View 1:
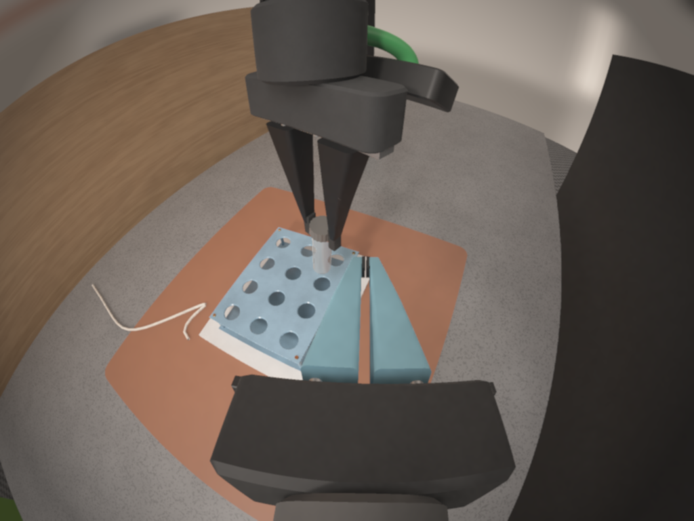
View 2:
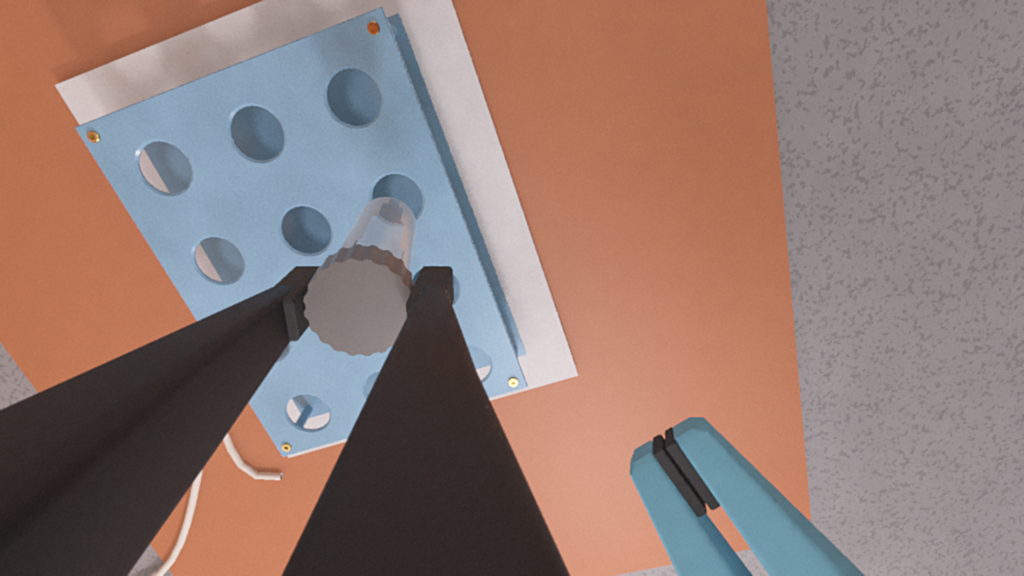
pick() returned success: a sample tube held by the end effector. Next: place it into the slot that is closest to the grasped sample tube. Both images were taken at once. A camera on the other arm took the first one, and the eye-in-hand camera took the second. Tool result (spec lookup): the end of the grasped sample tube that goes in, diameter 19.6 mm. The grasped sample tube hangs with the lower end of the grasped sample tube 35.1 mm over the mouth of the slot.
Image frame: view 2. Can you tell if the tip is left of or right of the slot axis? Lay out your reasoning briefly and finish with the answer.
Tip at (387, 224), slot at (396, 199)
Gap along the axis ≈ 35.1 mm
Pushed straight in, it lands at (406, 199)
Its miss has a component of 9.2 px right
Scale that way ≈ 2.48 px/mm
Offset = 9.2 / 2.48 = 3.7 mm
=> right

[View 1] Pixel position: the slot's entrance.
(322, 283)

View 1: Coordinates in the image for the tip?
(321, 267)

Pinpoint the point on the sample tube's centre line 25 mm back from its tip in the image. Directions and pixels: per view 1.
(322, 253)

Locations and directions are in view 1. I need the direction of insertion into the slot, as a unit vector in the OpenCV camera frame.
[0.00, 0.63, 0.78]

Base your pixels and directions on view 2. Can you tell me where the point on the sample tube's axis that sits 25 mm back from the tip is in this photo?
(379, 247)

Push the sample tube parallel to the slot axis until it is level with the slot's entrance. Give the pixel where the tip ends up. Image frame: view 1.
(324, 285)

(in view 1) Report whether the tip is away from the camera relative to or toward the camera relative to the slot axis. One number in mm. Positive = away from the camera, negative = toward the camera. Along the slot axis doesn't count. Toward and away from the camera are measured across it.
-2.9

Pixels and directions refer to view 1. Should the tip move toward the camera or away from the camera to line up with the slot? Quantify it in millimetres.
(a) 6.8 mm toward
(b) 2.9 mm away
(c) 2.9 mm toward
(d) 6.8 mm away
b
